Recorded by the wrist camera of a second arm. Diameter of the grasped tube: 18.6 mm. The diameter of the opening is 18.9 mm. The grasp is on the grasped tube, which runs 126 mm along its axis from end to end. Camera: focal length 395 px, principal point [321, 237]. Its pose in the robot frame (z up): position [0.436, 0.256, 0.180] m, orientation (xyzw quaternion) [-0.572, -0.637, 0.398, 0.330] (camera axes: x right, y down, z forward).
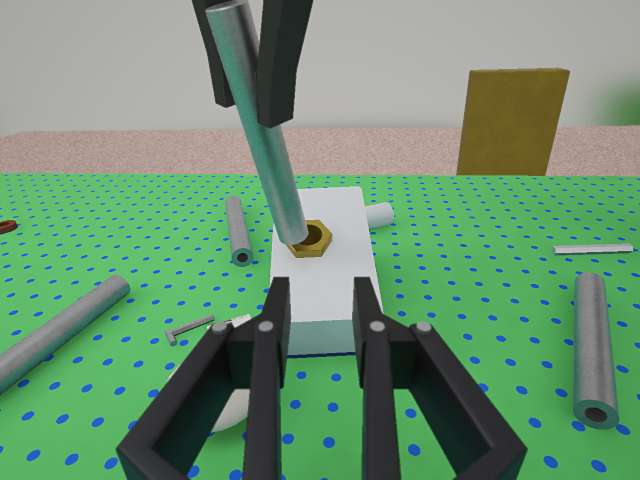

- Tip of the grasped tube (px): [293, 235]
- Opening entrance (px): [307, 234]
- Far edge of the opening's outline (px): [306, 224]
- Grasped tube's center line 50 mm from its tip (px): [272, 163]
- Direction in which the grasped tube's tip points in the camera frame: [0.18, 0.77, 0.61]
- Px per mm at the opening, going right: 1.5
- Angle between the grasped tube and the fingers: 14°
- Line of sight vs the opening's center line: 44°
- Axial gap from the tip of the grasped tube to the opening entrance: 9.2 mm
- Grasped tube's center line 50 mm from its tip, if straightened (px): [286, 169]
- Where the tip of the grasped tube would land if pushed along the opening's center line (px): [294, 245]

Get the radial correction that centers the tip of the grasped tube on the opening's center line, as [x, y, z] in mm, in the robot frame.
[-9.4, 7.0, 2.8]

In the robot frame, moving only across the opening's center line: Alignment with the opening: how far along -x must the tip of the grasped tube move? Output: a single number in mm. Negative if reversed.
9.4

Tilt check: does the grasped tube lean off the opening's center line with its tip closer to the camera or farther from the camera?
Closer

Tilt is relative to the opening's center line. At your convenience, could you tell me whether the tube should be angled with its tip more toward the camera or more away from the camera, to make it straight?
Away

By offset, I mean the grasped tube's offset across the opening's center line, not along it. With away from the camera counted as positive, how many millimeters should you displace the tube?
8.1 mm

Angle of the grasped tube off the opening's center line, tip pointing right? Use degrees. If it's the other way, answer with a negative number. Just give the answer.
8

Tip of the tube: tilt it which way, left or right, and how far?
8° to the left
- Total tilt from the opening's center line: 12°
